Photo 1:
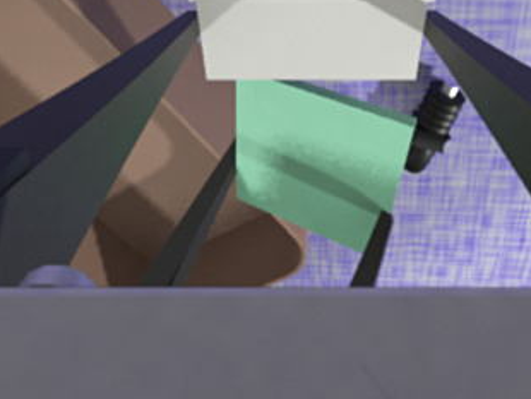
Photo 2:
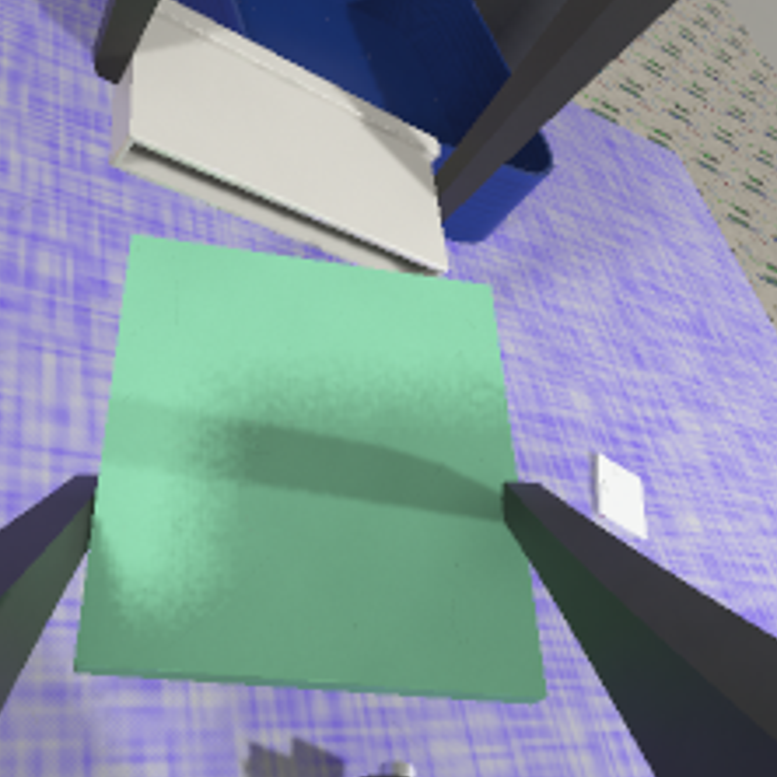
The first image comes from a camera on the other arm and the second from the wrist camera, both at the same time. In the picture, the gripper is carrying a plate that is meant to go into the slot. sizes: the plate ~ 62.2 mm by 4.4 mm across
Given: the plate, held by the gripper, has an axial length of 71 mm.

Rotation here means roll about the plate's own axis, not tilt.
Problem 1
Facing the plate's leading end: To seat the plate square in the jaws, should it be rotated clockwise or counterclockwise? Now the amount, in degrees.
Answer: Clockwise, 11.4°

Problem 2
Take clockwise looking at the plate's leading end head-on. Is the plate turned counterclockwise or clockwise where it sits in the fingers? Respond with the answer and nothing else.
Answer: Counterclockwise

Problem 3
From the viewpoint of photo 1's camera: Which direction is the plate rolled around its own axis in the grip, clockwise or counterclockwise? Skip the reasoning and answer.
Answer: Counterclockwise

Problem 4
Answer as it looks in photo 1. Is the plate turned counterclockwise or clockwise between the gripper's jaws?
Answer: Counterclockwise
